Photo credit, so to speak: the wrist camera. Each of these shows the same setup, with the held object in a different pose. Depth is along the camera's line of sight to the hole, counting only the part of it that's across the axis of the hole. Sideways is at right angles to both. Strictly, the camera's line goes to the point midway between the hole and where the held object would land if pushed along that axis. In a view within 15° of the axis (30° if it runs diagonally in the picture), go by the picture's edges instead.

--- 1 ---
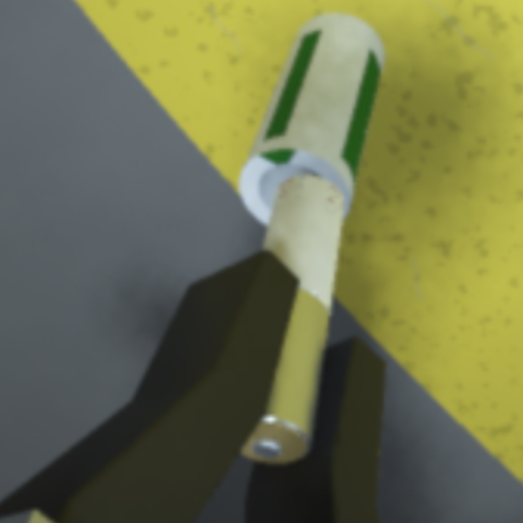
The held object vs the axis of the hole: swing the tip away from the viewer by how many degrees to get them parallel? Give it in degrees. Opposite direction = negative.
3
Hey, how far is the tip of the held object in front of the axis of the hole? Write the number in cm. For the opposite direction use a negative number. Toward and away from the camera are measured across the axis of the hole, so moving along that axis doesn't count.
0.30
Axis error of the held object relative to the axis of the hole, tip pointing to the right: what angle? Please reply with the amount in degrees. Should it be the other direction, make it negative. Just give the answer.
-4

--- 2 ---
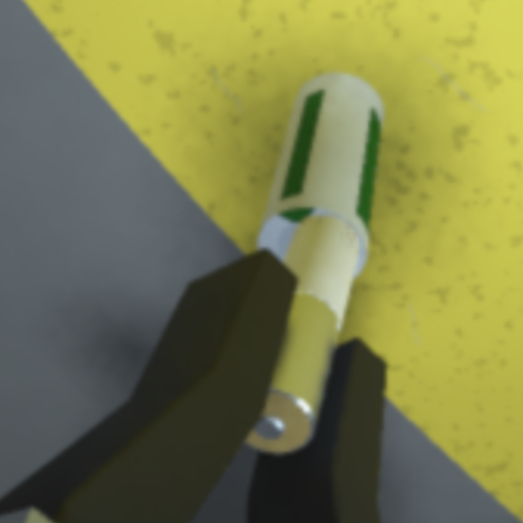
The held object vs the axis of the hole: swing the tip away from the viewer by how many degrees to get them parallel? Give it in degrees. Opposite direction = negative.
-9
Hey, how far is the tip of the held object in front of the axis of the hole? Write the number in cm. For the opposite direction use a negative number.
0.55
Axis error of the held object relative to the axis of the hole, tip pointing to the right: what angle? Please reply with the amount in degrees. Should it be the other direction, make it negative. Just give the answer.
4

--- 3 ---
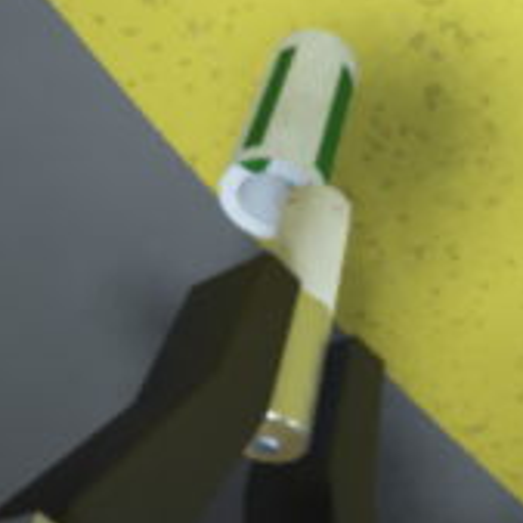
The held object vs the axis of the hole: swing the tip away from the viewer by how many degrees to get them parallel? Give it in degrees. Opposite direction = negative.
1
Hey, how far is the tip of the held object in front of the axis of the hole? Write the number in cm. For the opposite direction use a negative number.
1.03
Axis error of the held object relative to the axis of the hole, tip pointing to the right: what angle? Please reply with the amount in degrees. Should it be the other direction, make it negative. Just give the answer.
-2

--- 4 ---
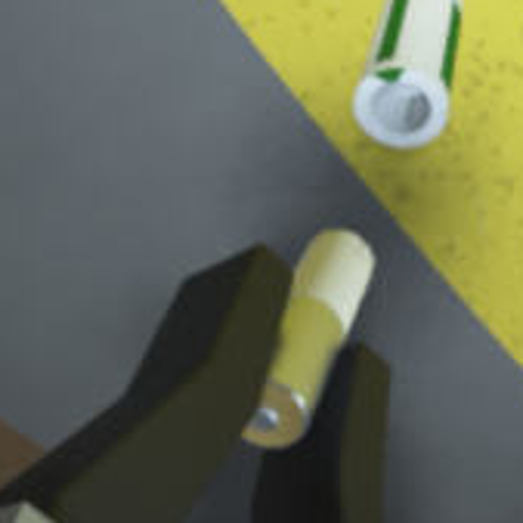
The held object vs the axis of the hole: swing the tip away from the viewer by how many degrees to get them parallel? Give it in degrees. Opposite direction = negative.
-14
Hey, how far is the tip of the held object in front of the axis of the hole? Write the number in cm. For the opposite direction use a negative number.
-0.42
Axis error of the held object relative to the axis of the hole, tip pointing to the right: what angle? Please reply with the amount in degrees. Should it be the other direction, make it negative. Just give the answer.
5

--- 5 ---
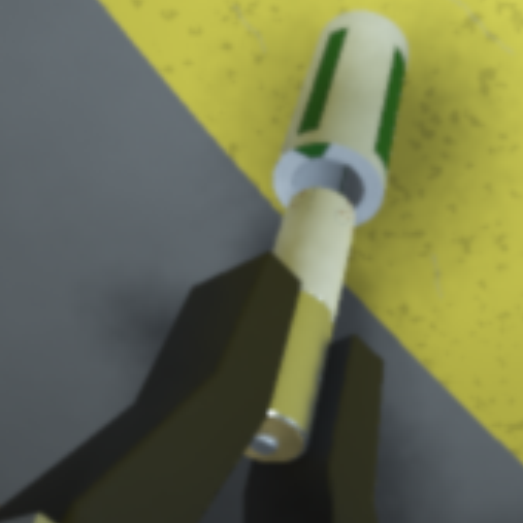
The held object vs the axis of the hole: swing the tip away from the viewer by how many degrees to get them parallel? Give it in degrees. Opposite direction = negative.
0
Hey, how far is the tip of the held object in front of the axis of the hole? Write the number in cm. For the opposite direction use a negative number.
0.00
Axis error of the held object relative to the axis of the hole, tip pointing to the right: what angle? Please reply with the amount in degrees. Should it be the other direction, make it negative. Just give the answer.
0

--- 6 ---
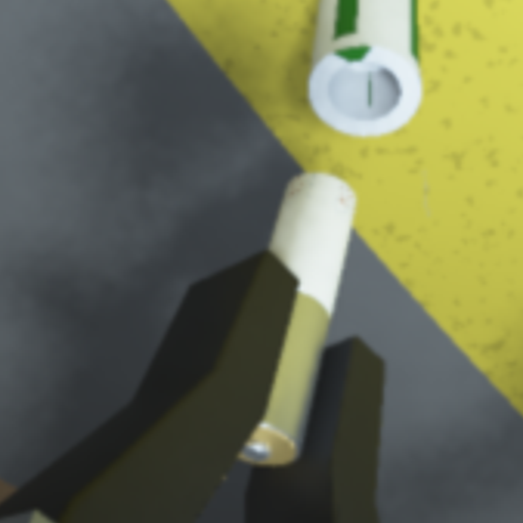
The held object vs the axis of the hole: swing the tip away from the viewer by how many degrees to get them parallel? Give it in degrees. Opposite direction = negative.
5
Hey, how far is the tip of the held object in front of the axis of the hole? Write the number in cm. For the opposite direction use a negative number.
-0.96
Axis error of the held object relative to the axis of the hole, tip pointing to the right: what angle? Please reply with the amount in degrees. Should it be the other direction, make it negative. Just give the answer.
7

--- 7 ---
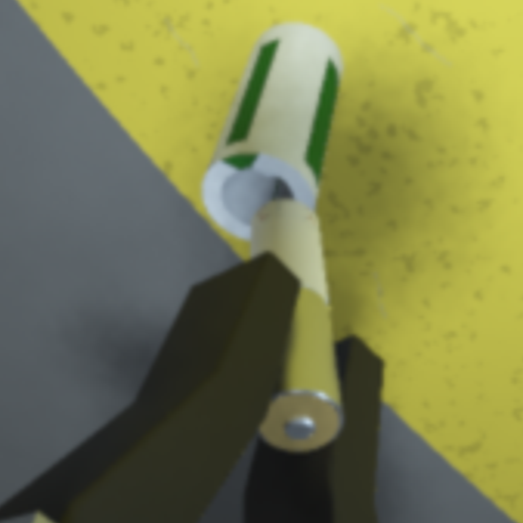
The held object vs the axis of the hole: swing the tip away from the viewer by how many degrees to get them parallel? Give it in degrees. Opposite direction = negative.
-8
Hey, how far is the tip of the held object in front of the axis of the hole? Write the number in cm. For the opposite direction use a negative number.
-0.30
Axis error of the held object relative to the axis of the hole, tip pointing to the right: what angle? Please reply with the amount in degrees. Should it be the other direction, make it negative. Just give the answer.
-9

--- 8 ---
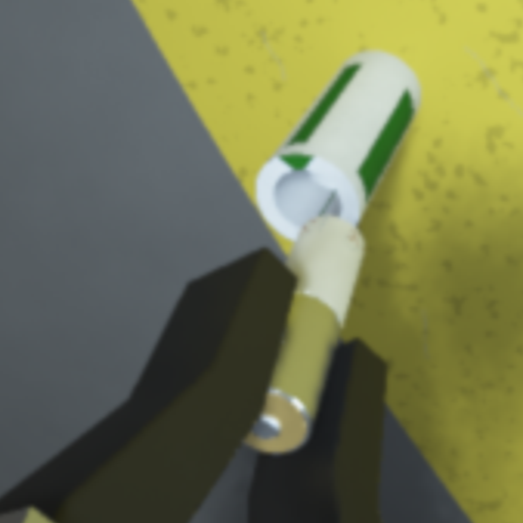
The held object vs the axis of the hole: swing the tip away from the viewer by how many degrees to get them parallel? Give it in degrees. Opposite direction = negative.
-7
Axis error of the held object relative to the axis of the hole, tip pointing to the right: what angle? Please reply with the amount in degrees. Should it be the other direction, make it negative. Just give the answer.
-5
